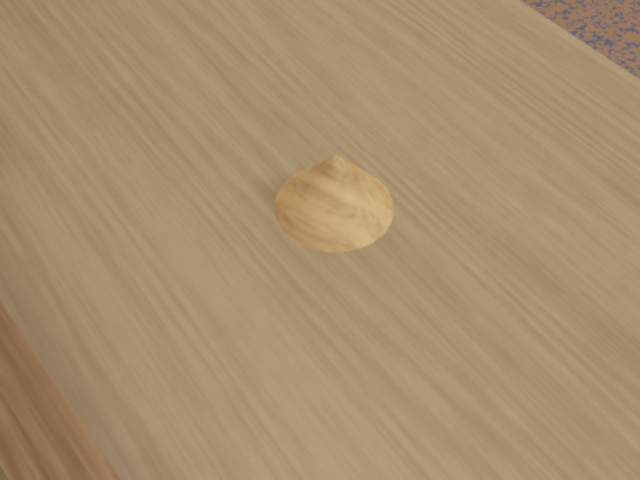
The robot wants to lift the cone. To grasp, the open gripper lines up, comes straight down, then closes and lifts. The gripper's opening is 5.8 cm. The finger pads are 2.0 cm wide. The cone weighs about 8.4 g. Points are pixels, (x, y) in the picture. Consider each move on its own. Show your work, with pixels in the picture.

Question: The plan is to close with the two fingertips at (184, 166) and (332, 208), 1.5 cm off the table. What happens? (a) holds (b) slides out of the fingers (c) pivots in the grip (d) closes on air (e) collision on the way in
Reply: Way in: a finger hits the cone at (343, 181).
Answer: e

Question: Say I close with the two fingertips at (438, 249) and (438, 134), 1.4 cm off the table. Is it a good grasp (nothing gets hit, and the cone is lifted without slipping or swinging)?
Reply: Way in: clear.
Between the pads: nothing. They close 1.7 cm to the side of it.
Answer: No
